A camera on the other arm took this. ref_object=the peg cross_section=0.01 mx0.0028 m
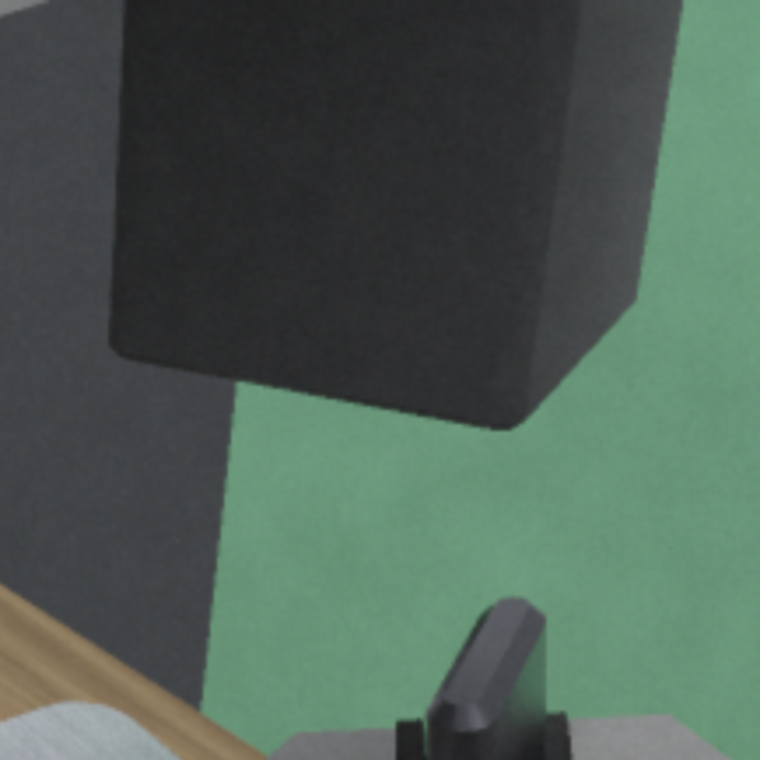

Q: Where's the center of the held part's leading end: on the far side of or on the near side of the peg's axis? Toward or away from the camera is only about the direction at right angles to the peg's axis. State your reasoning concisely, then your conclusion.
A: Leading end at x=396, y=327, peg at x=488, y=648
Gap along the axis ≈ 12.5 mm
Pushed straight on, it lands at x=405, y=627
Its miss has a component of 23.1 px to the far side
Scale that way ≈ 12.83 px/mm
Offset = 23.1 / 12.83 = 1.8 mm
=> Far side

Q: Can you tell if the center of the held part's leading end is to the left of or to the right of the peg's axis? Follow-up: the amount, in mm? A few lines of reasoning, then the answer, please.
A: Leading end at x=396, y=327, peg at x=488, y=648
Gap along the axis ≈ 12.5 mm
Pushed straight on, it lands at x=405, y=627
Its miss has a component of 82.2 px left
Scale that way ≈ 25.29 px/mm
Offset = 82.2 / 25.29 = 3.3 mm
=> Left, 3.3 mm

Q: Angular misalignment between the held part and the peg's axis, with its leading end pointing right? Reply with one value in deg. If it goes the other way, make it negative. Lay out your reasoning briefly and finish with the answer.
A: Leading end at x=396, y=327
10 mm back along its center line: x=427, y=37
If it were straight, that would be at x=386, y=44
The difference has a component of 40.1 px right
At about 29.39 px/mm, that's 40.1 / 29.39 = 1.4 mm
Its rear end leans asin(1.4 / 10) = 8° that way, so its leading end points left
=> -8

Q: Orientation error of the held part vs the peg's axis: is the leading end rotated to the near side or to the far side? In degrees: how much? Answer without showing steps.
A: Near side, 9°
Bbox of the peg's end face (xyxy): [446, 596, 527, 705]
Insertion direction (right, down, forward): [0.02, 0.80, 0.60]
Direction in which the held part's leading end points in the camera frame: [-0.12, 0.87, 0.47]
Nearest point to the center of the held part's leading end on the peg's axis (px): x=486, y=345
